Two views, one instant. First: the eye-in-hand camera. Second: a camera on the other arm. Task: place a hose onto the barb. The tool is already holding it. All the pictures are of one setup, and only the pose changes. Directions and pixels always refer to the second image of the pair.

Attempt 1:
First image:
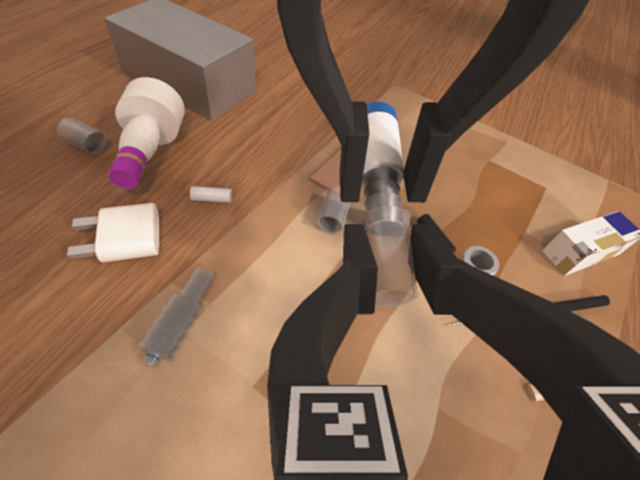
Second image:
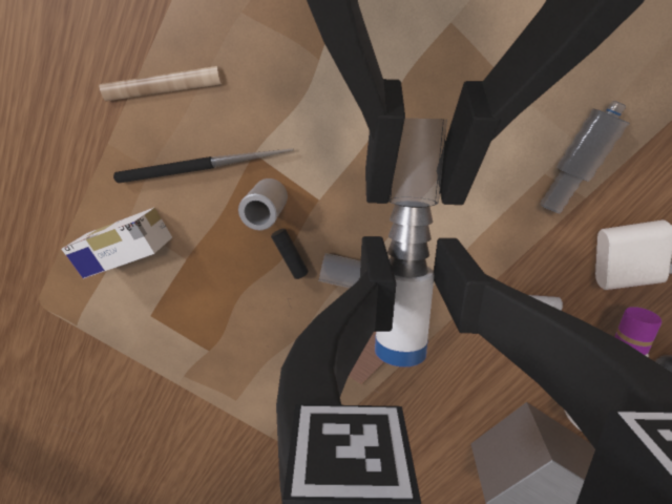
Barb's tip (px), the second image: [412, 204]
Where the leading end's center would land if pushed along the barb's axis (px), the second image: [412, 204]

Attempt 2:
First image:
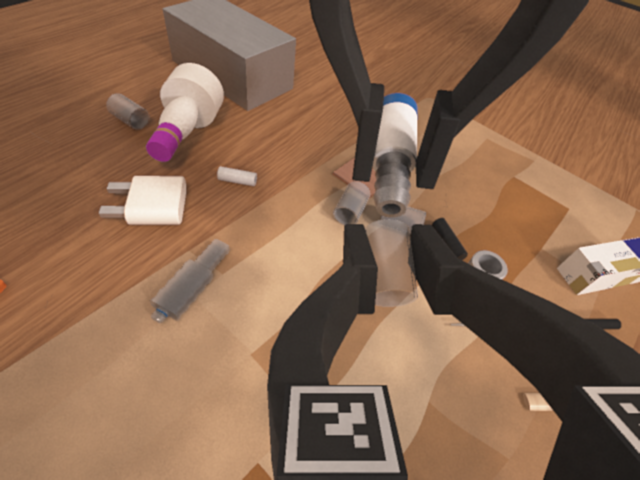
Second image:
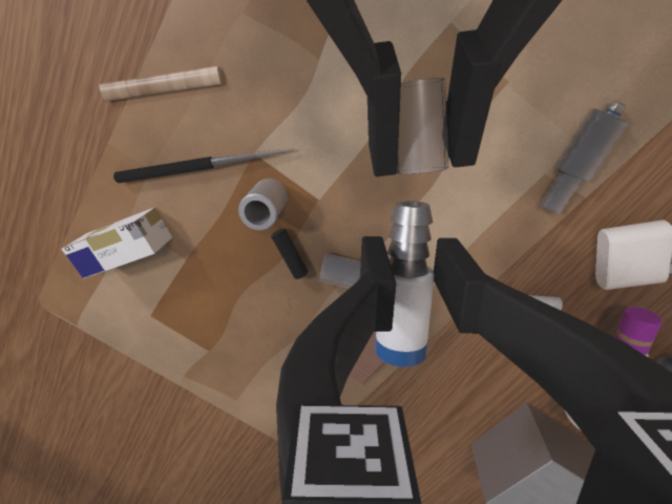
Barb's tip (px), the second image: [412, 204]
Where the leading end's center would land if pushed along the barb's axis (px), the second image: [418, 205]

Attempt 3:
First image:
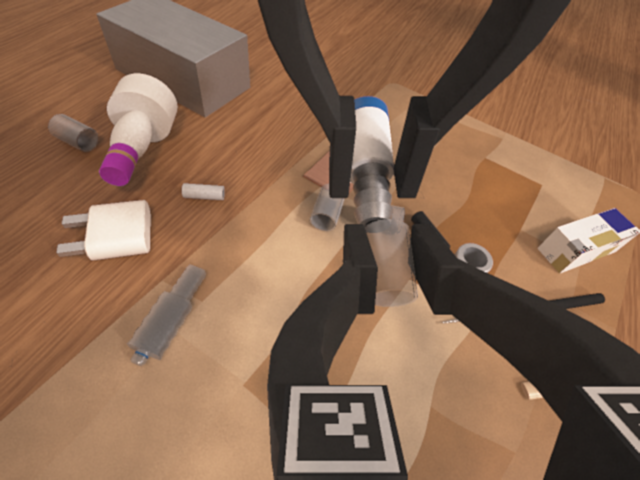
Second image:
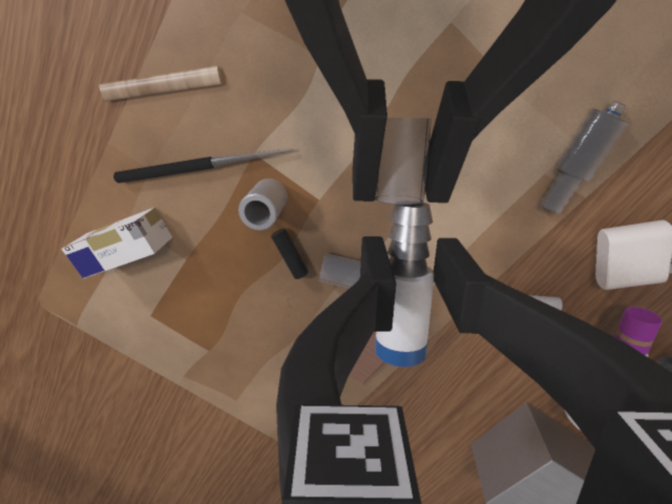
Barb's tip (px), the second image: [412, 204]
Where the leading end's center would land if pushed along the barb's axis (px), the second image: [398, 202]

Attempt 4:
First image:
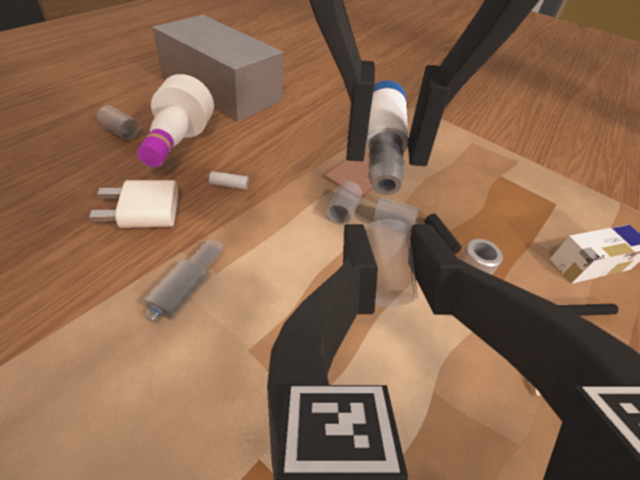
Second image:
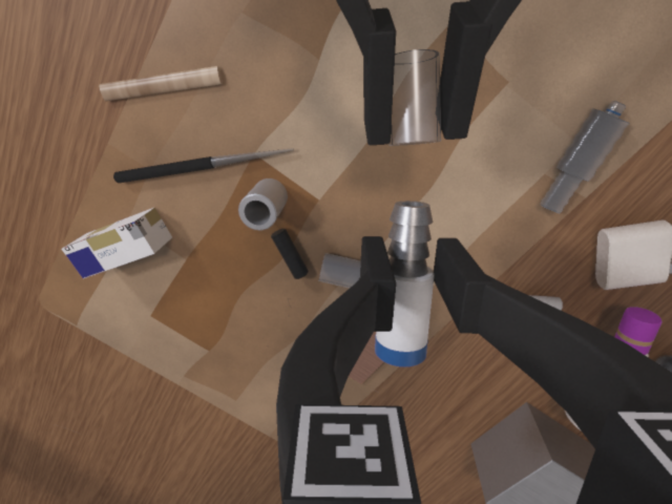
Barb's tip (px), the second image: [412, 204]
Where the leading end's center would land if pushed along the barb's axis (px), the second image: [410, 201]
